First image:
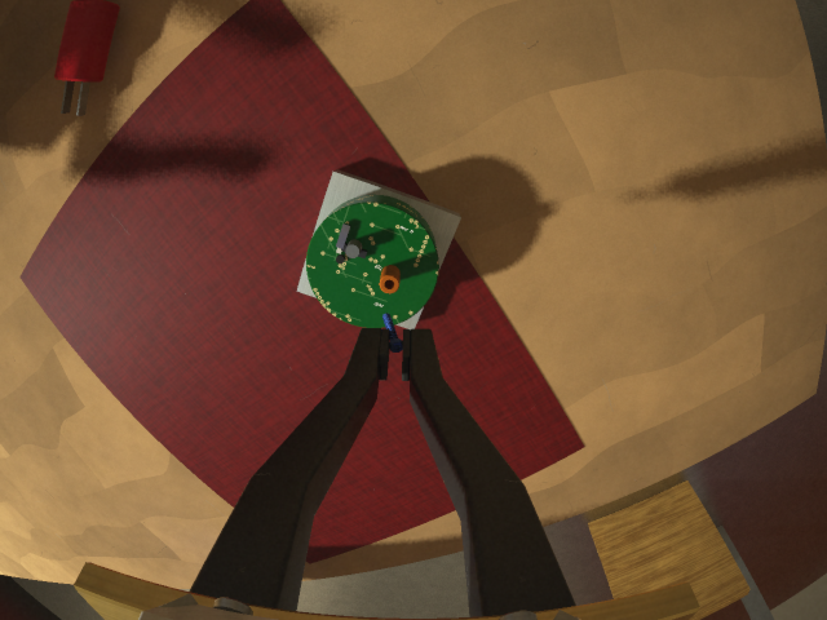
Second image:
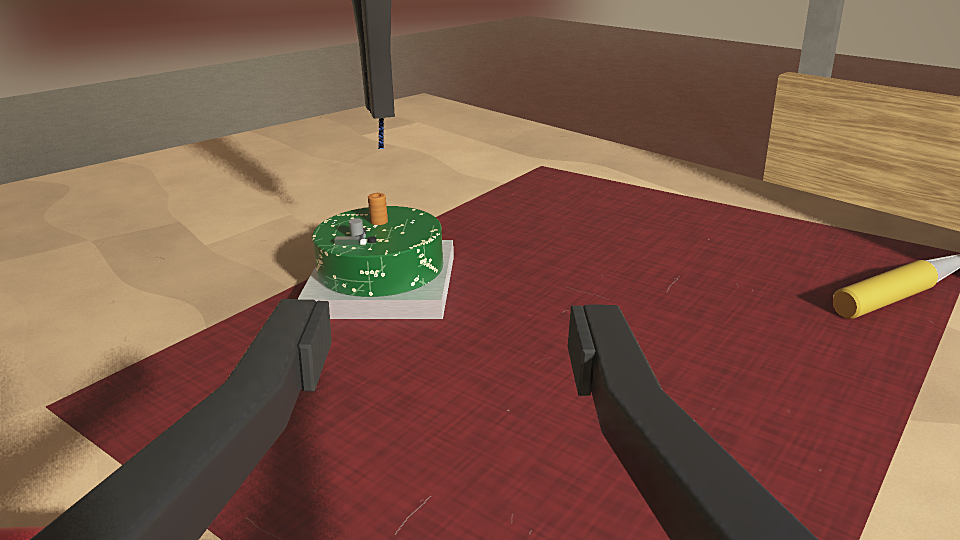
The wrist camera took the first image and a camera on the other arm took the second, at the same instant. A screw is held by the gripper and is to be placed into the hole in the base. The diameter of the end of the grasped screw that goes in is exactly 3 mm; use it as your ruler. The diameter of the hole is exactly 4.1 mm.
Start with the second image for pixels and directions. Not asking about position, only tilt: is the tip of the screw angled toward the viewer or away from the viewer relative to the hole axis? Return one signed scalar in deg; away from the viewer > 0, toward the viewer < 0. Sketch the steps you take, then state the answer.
If it were straight, the screw would be seen about 73° from end-on
It's seen about 88° from end-on
Its rear end leans 88 - 73 = 15° away from the viewer, so its tip points toward the viewer
So: -15
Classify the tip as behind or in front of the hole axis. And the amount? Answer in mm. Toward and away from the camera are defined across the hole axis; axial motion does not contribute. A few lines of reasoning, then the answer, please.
The second image: tip at (381, 148), hole at (376, 195)
The first image: tip at (386, 316), hole at (389, 284)
Let g be the gap along the axis, d the offset away from the second image's camera, and s the offset to the right in the second image
s ≈ 3.9 mm
In the second image it looks 20.3 mm out along the axis: 0.94 g + 0.35 d = 20.3
In the first image it looks 0.4 mm across the axis (right is positive): 1.0 d - 0.02 s = 0.4
Solving: g = 21.4 mm, d = 0.5 mm
So: behind, 0.5 mm
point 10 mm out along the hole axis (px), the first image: (388, 294)
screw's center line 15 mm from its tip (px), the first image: (394, 340)
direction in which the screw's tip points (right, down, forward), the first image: [-0.23, -0.53, 0.82]
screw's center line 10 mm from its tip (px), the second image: (381, 125)
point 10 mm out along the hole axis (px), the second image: (374, 174)
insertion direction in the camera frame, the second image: [0.03, 0.90, 0.44]
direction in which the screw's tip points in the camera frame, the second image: [-0.04, 0.98, 0.20]
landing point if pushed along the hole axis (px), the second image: (385, 194)
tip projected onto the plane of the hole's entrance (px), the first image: (389, 293)
